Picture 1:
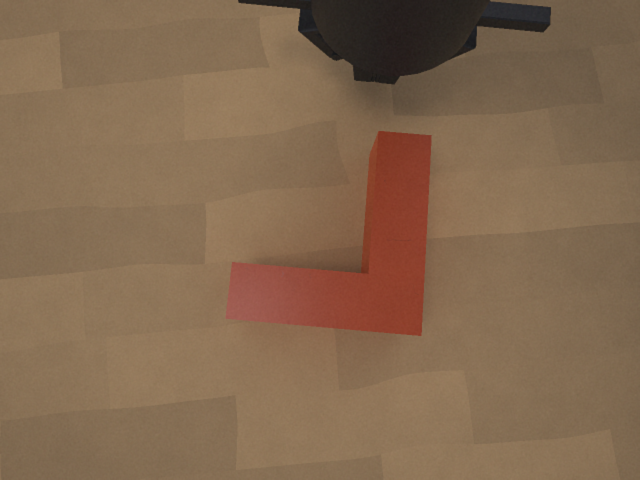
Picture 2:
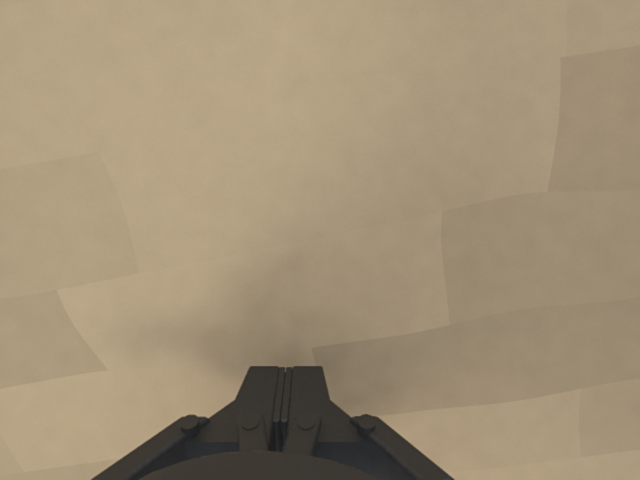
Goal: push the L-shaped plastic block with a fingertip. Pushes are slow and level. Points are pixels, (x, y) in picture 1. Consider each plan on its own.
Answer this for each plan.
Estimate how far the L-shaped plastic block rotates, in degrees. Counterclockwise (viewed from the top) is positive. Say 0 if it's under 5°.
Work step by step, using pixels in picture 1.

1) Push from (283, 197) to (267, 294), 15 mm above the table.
Center of mass: (355, 258)
Looking along the push, its line passes 40 mm right of the center of mass.
Pushing on the right turns it counterclockwise.
Answer: 18

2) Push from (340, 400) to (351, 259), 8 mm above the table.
Center of mass: (355, 258)
Looking along the push, its line passes 1 mm left of the center of mass.
That leaves almost no lever to turn it.
Answer: 0

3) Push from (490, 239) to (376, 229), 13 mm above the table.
Center of mass: (355, 258)
Looking along the push, its line passes 16 mm right of the center of mass.
Pushing on the right turns it counterclockwise.
Answer: 17

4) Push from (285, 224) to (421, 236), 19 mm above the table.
Center of mass: (355, 258)
Looking along the push, its line passes 13 mm left of the center of mass.
Pushing on the left turns it clockwise.
Answer: -16

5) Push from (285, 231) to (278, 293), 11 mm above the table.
Center of mass: (355, 258)
Looking along the push, its line passes 36 mm right of the center of mass.
Pushing on the right turns it counterclockwise.
Answer: 15
